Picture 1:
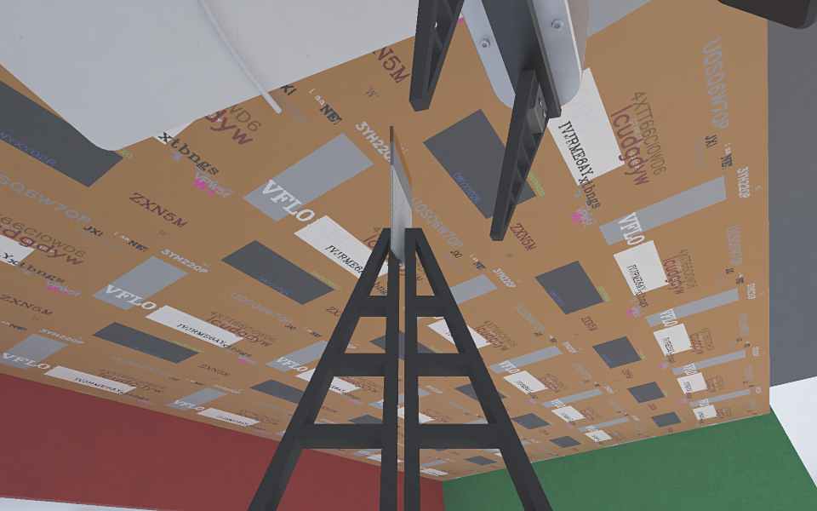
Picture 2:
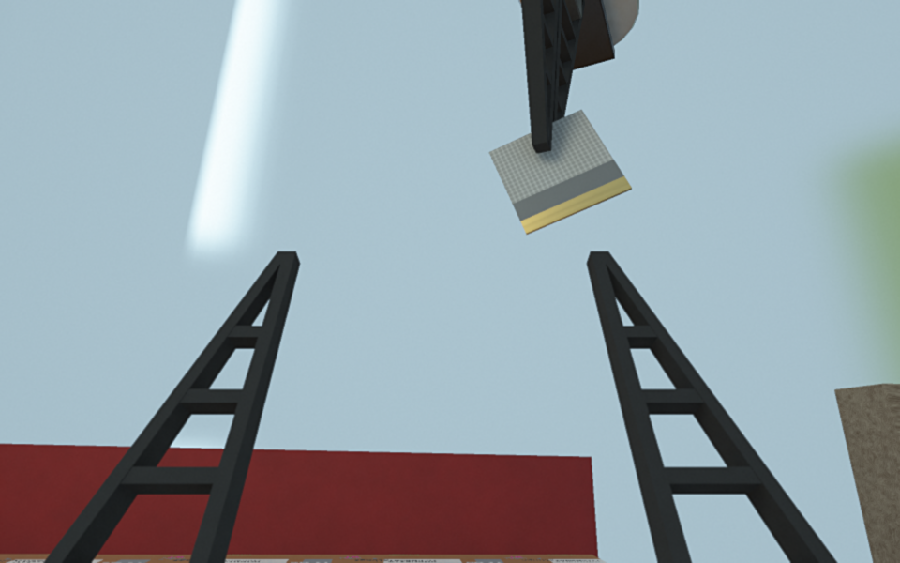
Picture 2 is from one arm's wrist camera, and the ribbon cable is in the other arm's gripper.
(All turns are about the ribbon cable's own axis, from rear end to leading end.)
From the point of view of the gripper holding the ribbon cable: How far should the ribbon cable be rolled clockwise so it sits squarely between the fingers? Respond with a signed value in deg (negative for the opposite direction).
9.3
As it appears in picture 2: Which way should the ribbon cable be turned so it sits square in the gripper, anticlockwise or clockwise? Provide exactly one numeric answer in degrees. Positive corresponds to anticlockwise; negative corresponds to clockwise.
9.3
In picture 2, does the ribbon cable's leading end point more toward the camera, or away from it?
Toward
